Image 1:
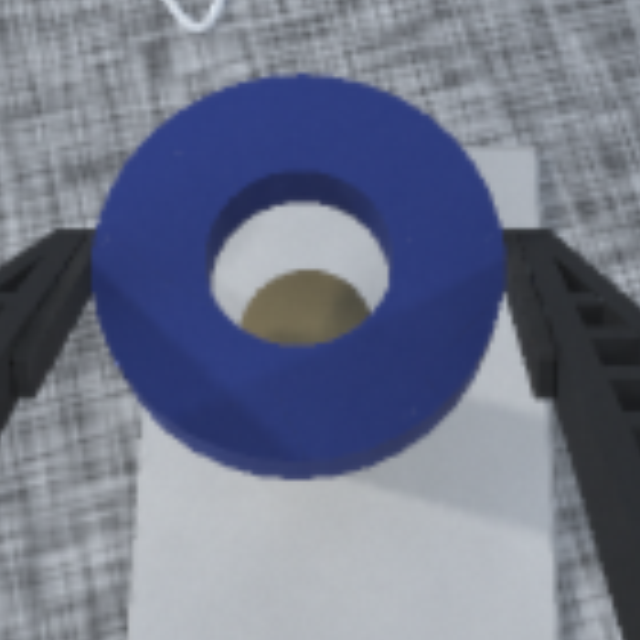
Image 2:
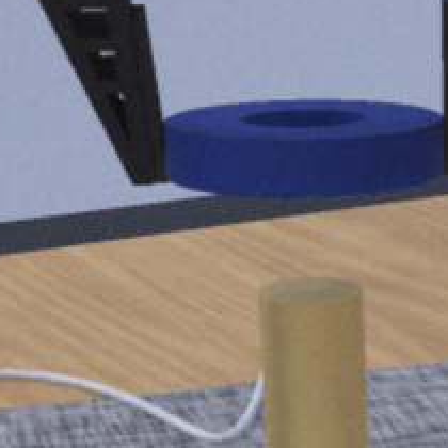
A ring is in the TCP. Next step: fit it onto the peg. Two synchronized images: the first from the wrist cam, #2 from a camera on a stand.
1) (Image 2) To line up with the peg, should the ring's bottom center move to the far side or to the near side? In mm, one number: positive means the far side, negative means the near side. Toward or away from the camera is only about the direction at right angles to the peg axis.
-0.3
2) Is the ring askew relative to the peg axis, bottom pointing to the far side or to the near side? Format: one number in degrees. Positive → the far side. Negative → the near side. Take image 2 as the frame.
-2
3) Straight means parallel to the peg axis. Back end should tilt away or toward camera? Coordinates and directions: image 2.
toward
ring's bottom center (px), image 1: [301, 284]
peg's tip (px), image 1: [306, 333]
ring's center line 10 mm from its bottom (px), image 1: [299, 255]
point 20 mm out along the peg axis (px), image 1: [300, 290]
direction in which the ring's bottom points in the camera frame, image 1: [-0.02, 0.41, 0.91]
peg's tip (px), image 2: [310, 290]
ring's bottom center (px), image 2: [305, 173]
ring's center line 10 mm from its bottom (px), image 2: [304, 118]
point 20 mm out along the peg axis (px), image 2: [305, 182]
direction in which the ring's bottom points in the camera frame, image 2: [0.00, 0.97, 0.25]
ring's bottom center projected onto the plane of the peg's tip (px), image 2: [310, 289]
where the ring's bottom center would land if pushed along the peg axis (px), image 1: [307, 331]
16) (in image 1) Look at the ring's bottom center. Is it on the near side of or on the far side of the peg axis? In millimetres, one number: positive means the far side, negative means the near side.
0.3
